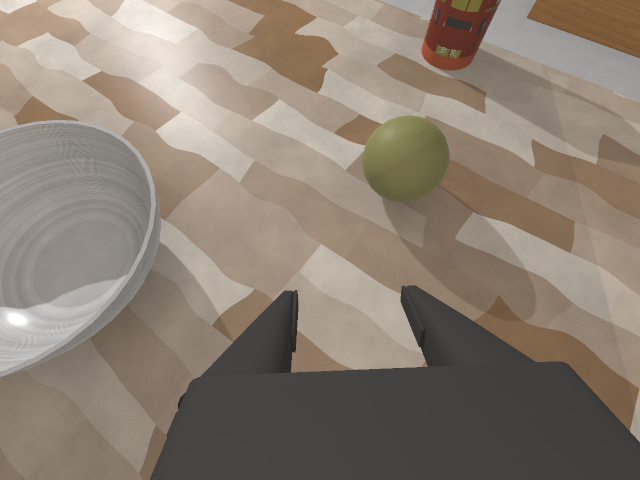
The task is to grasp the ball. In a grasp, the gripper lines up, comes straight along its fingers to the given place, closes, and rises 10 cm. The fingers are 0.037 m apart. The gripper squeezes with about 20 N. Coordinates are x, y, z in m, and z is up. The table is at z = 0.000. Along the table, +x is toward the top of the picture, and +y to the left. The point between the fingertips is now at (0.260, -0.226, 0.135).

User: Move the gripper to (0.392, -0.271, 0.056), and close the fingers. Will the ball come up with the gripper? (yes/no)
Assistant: no
